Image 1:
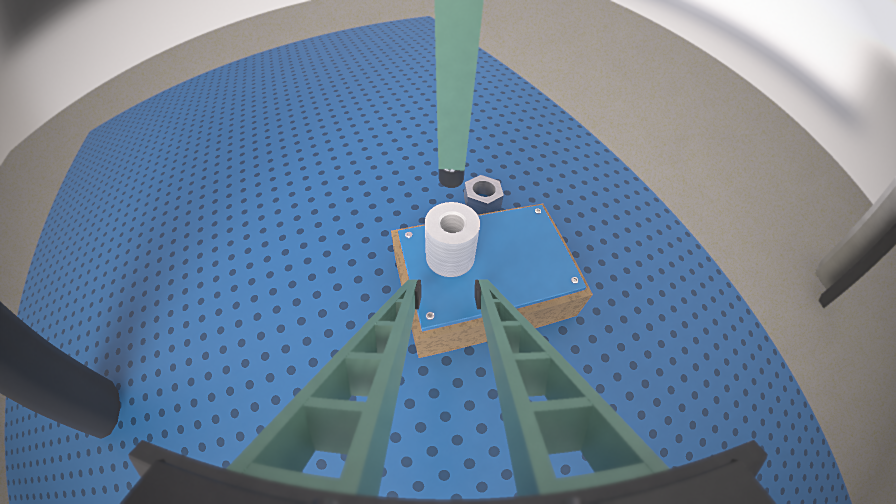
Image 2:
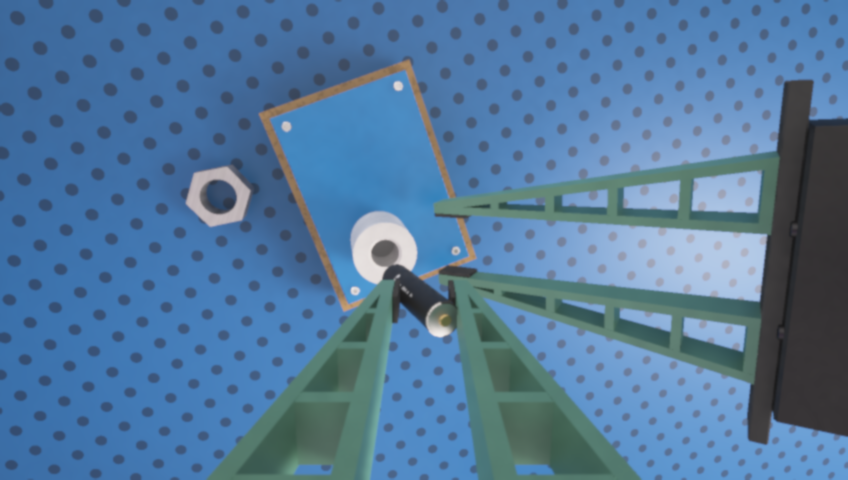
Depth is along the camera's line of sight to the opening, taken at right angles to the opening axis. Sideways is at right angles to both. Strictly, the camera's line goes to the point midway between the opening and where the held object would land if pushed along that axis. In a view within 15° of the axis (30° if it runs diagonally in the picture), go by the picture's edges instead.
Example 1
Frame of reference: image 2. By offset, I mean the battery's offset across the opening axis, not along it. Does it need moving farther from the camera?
No.
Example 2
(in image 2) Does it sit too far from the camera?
Yes.
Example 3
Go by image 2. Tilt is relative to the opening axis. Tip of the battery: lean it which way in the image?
Right
